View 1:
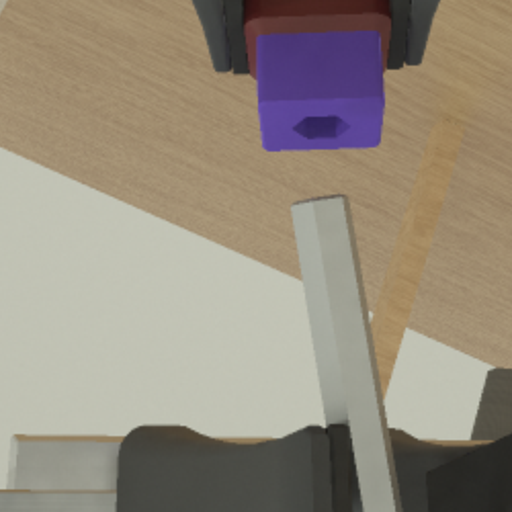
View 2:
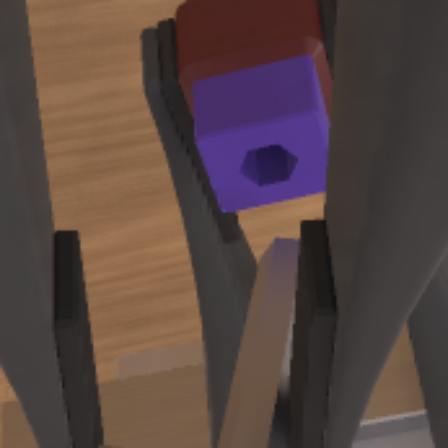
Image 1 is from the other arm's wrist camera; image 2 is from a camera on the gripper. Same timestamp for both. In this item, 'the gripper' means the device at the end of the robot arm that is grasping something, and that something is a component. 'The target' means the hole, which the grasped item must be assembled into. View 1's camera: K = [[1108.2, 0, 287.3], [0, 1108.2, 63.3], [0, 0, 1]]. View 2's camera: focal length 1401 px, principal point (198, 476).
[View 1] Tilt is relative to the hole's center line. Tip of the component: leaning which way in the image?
Left
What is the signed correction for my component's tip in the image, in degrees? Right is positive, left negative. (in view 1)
7°
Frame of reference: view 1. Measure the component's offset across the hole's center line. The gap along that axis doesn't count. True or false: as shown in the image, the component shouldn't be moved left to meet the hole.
True
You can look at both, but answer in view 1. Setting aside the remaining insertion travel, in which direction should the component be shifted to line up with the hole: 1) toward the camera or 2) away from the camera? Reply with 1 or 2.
2
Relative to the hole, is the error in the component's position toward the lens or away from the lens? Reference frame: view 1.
Toward the lens
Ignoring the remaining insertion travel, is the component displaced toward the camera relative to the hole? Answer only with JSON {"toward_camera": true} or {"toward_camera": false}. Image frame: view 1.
{"toward_camera": true}
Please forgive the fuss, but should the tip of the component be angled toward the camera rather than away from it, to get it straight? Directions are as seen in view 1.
No
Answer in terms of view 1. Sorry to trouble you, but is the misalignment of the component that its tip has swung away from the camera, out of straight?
No
